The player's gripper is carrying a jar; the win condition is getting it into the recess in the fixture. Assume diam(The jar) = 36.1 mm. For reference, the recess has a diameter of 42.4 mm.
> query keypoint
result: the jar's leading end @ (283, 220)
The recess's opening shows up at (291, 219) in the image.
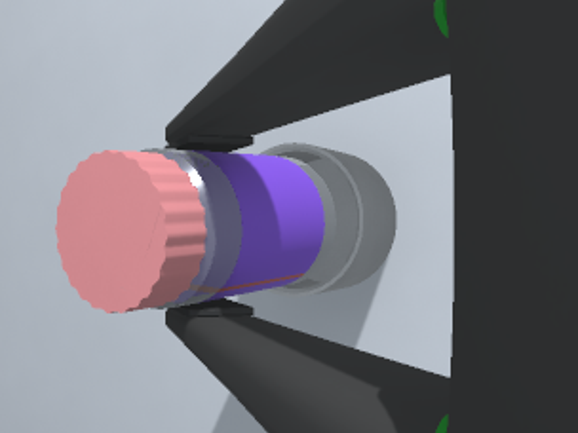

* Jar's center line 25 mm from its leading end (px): (230, 224)
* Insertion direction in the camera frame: [0.56, 0.00, 0.83]
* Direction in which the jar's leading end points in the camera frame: [0.64, -0.04, 0.77]
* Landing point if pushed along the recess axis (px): (306, 220)
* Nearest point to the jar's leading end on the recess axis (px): (267, 219)
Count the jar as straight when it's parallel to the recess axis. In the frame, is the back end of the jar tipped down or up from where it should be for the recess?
down
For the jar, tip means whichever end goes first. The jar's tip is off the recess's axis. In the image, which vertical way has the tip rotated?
Up
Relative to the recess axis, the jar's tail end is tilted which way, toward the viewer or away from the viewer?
Away
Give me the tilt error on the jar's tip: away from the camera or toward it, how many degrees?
Toward the camera, 5.4°
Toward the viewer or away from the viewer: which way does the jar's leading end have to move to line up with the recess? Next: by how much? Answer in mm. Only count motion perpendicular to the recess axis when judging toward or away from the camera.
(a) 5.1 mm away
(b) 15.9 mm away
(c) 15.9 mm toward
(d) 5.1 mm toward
a
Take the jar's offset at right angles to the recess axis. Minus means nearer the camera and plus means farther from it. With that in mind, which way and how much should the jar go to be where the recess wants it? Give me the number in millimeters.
+5.1 mm
